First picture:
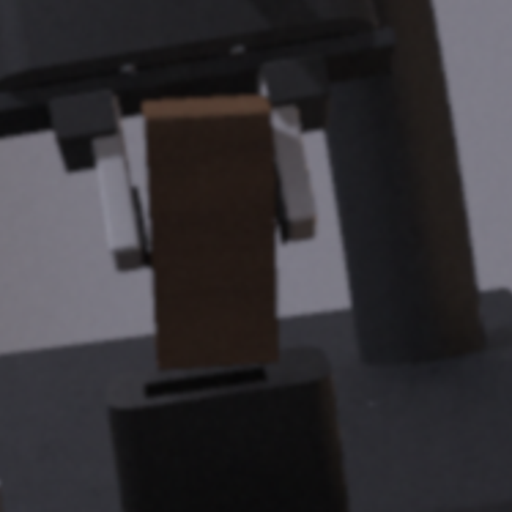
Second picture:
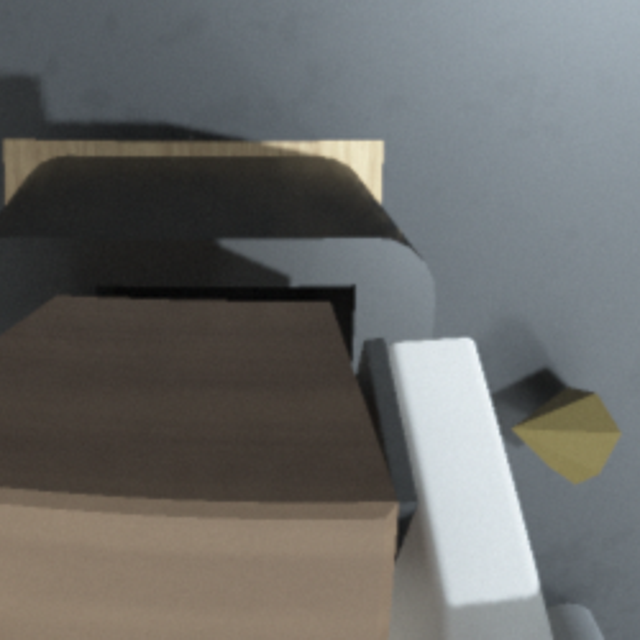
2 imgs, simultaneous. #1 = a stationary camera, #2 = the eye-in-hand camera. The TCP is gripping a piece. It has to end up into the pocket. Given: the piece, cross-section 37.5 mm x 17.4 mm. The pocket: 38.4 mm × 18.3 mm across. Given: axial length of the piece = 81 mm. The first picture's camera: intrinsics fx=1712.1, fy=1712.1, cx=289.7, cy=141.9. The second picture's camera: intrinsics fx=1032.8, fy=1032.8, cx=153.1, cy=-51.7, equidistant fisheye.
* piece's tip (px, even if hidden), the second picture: (191, 360)
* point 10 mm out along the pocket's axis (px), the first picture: (201, 351)
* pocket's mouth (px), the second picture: (222, 345)
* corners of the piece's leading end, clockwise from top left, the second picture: (63, 300), (323, 306), (320, 416), (62, 408)
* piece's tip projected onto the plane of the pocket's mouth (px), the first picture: (220, 380)
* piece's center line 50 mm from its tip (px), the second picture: (148, 474)
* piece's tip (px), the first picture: (216, 356)
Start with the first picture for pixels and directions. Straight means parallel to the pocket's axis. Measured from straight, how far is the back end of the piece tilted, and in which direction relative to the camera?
10°, toward the camera
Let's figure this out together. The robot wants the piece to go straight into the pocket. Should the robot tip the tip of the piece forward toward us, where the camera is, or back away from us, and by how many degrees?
Forward toward us, 10 degrees.
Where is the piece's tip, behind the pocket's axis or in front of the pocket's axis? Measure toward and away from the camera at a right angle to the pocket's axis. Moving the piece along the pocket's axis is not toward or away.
in front
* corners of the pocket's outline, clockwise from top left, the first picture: (143, 383), (264, 365), (269, 380), (144, 399)
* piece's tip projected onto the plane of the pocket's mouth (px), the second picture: (191, 340)
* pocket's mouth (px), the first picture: (205, 382)
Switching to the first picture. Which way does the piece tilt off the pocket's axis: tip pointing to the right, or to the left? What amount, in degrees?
left, 5 degrees
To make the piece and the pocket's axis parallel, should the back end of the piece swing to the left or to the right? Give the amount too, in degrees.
left, 5 degrees
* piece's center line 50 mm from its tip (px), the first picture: (210, 204)
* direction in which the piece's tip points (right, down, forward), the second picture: [0.11, 0.18, 0.98]
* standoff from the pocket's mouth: 8 mm
